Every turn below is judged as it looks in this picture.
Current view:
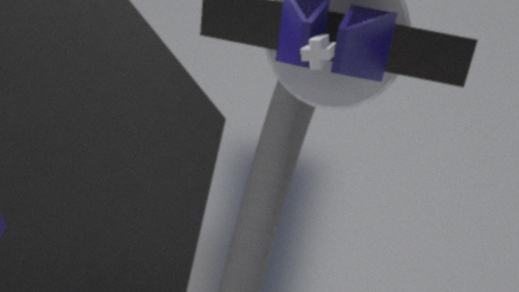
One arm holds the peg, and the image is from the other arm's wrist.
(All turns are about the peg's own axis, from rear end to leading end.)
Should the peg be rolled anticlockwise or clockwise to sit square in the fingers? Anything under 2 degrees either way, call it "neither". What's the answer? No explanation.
Clockwise
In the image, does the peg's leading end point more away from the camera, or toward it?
Toward
